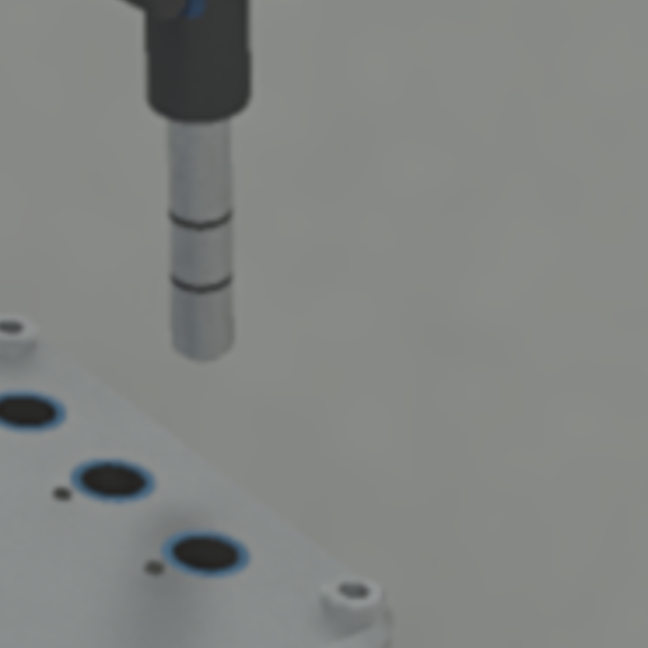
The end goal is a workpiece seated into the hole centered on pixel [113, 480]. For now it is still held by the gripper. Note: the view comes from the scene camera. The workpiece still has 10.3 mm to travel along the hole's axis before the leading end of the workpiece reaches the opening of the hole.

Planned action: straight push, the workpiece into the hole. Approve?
No. Swing the workpiece's rear end 6 degrees to the right and 7 degrees further from the camera, pivoting on its tip. Move the workpiece 7.6 mm to the left and 10.2 mm nearer to the camera. Then push it straight in.
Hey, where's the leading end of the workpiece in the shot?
[202, 349]
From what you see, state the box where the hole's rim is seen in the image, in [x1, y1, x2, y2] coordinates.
[79, 463, 146, 498]
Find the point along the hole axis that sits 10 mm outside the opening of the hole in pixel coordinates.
[121, 393]
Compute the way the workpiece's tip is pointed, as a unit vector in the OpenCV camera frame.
[0.04, 0.84, 0.54]
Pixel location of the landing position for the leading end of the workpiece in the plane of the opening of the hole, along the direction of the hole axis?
[193, 437]
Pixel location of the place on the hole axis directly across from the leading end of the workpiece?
[121, 390]
